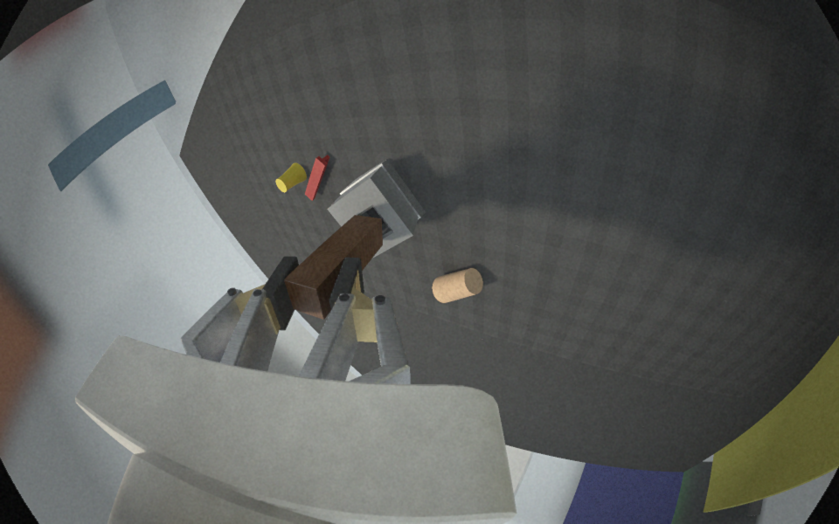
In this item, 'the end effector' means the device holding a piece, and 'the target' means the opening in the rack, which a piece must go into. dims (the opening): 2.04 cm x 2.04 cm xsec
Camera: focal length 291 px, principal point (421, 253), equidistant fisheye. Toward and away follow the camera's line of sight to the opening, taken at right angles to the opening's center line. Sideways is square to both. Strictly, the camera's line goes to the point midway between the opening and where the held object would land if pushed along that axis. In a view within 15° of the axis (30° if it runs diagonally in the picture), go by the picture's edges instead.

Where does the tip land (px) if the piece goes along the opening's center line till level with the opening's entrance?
(369, 228)
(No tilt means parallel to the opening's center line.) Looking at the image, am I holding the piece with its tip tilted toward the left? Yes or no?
No
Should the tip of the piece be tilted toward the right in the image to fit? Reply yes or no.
no
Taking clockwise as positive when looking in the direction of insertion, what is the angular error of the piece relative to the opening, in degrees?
35.4°
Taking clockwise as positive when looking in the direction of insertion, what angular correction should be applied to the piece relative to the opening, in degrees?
-35.4°
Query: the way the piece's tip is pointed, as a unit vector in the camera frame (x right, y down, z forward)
[0.29, -0.52, 0.80]
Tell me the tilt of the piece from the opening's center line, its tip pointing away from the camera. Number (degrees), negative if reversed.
-6.4
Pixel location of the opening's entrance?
(370, 227)
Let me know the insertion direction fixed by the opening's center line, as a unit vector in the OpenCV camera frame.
[0.11, -0.52, 0.84]
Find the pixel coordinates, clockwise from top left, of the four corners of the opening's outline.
(349, 222), (372, 207), (390, 231), (368, 245)
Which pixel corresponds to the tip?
(369, 229)
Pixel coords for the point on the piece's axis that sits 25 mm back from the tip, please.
(351, 248)
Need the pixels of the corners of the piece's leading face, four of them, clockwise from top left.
(354, 214), (381, 218), (383, 244), (357, 240)
